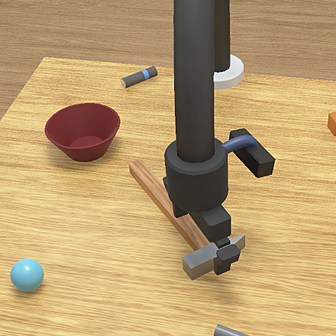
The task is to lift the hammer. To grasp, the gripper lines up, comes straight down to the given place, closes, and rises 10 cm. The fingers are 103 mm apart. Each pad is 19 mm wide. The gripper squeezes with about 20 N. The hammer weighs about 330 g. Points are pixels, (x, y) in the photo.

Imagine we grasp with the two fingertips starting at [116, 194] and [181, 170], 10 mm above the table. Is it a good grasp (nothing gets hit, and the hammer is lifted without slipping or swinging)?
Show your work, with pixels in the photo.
Way in: clear.
The fingers overlap it by 7 mm from their tips.
Width at the pads: 21 mm
Once gripped, the pads press on it head-on.
Weight: about 330 g
Center of mass: [204, 249], 158 mm horizontally from the middle of where it's gripped
That's more twist than the pads can resist.
Answer: No.
